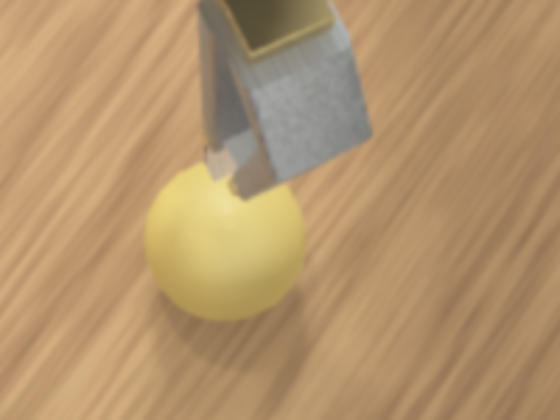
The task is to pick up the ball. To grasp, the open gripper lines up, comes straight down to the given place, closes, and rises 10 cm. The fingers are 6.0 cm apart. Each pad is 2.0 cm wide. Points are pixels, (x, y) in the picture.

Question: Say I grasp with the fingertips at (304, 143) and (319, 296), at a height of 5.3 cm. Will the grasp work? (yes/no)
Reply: no
